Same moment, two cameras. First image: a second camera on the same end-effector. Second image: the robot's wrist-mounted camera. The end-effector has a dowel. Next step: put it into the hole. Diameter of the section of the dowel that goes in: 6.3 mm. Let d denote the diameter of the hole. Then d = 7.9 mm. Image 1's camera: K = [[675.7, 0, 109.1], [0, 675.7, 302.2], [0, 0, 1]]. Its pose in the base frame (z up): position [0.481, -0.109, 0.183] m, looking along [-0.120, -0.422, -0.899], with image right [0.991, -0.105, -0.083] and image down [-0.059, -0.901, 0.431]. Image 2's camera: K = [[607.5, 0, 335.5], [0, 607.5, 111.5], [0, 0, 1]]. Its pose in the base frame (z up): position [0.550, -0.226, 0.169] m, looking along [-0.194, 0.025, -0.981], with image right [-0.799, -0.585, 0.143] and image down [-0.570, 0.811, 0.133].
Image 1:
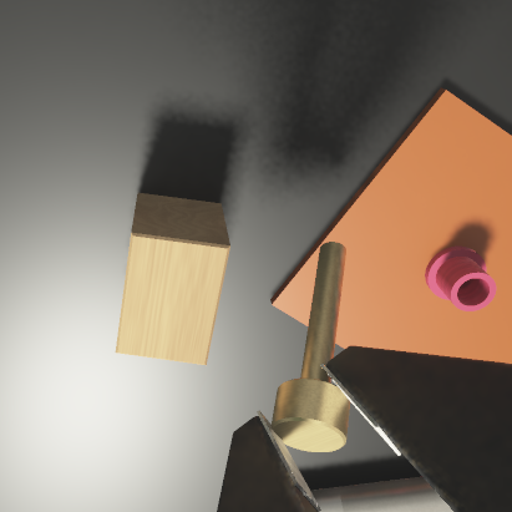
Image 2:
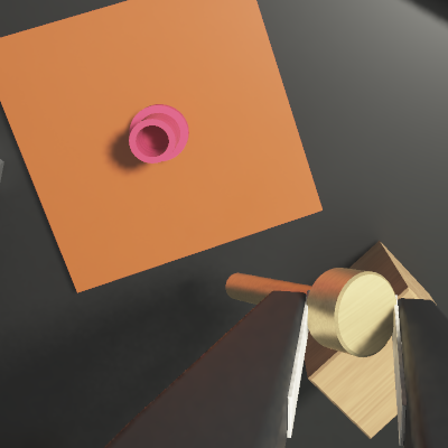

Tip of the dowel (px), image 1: [333, 250]
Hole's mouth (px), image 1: [473, 292]
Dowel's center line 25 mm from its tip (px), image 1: [321, 334]
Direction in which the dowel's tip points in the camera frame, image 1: [0.28, -0.80, 0.53]
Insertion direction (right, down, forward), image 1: [0.08, -0.43, 0.90]
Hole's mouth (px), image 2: [152, 141]
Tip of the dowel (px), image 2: [237, 285]
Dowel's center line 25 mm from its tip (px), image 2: [292, 297]
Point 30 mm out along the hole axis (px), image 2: [129, 168]
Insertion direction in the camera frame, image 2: [-0.14, -0.13, 0.98]
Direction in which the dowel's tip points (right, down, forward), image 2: [-0.60, 0.12, 0.79]
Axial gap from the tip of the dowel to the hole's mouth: 7 mm
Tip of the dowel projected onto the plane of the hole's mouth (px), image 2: [237, 274]
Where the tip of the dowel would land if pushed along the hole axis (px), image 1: [327, 240]
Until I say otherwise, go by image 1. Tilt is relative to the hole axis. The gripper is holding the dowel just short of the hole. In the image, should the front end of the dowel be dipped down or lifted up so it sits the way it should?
down
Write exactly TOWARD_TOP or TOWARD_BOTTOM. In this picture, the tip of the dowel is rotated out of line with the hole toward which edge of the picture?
TOWARD_TOP
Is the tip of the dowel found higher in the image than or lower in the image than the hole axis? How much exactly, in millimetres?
13 mm higher
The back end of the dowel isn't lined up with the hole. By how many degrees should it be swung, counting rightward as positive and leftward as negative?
+12°
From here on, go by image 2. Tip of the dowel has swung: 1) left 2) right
1
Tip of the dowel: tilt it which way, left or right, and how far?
24° to the right
